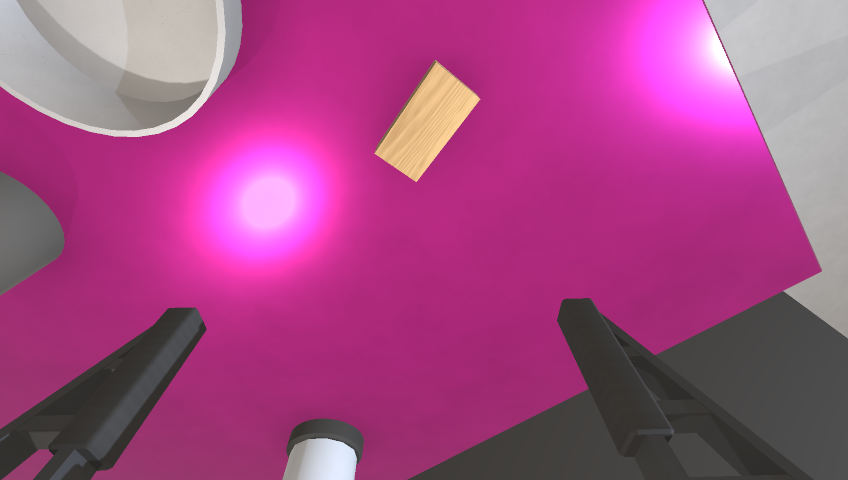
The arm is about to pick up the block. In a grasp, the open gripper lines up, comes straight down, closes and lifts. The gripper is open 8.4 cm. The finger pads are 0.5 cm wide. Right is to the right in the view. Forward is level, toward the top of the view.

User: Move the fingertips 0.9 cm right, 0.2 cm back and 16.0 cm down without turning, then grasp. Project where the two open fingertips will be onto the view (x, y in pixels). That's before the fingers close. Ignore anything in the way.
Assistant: (351, 137) and (485, 135)

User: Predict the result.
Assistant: The fingers miss it, and close on air.
